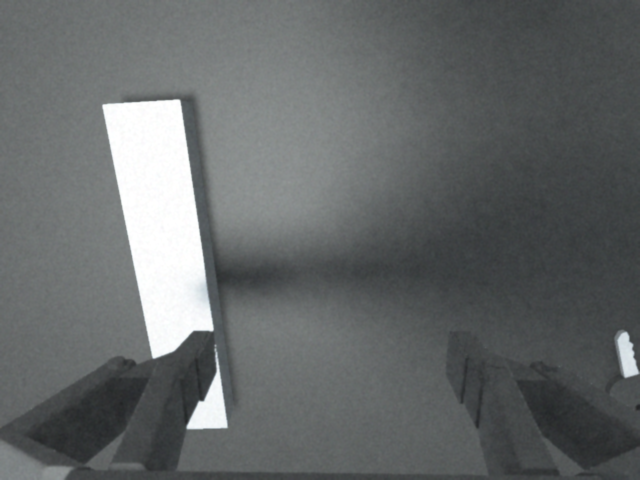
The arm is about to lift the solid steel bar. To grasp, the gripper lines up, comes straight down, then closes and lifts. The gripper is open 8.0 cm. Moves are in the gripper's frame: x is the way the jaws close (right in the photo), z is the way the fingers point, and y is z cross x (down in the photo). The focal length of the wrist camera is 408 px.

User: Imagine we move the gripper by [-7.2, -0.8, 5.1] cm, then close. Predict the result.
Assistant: It's held firmly, and lifts cleanly.

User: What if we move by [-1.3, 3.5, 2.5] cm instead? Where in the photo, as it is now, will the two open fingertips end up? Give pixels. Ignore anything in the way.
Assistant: [207, 390] and [392, 391]

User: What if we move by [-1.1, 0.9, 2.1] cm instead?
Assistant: [205, 340] and [403, 341]

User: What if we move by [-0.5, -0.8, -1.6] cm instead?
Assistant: [183, 356] and [446, 357]

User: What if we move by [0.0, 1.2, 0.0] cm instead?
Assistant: [218, 380] and [444, 381]

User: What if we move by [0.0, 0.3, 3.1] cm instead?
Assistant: [236, 316] and [425, 317]

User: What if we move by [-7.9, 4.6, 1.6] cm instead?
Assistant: [49, 423] and [236, 425]

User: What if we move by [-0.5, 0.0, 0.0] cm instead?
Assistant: [202, 350] and [432, 351]

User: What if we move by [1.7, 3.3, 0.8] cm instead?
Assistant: [272, 414] and [479, 416]
